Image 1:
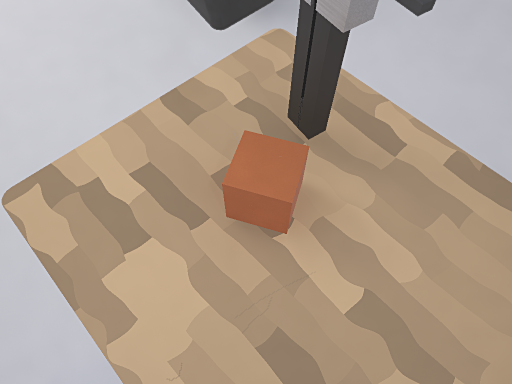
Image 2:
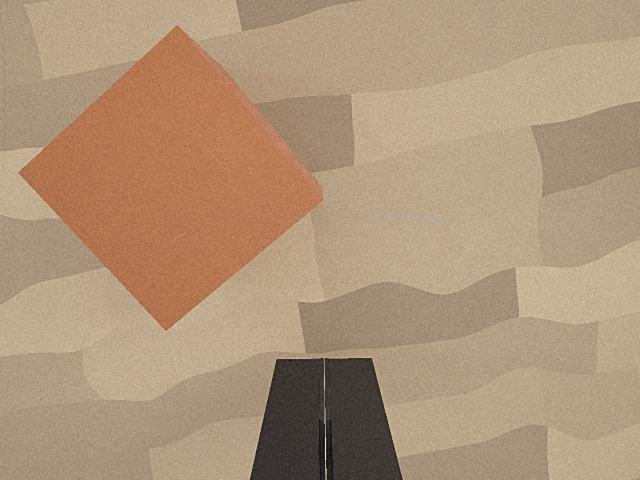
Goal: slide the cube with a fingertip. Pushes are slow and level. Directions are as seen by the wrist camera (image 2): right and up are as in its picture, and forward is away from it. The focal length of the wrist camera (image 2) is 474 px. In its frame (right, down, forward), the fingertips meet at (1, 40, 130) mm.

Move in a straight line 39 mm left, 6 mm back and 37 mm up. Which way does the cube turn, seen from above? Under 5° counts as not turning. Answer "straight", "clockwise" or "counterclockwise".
clockwise

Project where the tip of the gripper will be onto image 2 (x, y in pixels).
(176, 248)

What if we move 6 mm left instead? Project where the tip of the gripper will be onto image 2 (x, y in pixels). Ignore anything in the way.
(301, 384)

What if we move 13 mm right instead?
(372, 384)

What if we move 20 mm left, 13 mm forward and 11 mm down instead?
(257, 409)

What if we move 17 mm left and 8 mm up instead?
(262, 355)
